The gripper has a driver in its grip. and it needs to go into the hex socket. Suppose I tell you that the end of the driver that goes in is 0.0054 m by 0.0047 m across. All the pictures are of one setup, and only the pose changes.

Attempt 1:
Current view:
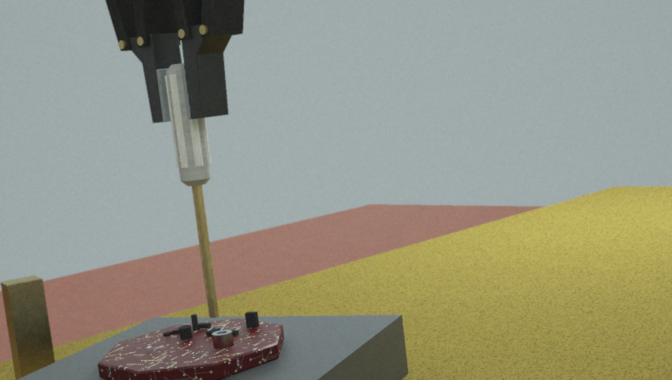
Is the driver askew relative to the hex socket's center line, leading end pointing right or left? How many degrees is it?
0 deg
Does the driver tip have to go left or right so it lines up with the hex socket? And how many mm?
Right, 3 mm
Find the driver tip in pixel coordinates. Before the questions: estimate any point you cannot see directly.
[214, 316]

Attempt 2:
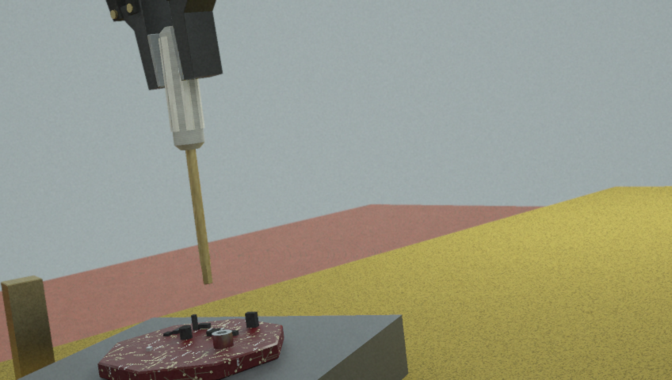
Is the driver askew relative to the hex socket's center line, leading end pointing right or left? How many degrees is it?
0 deg
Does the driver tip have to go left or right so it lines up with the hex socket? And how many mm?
Right, 4 mm
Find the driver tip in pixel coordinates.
[208, 283]
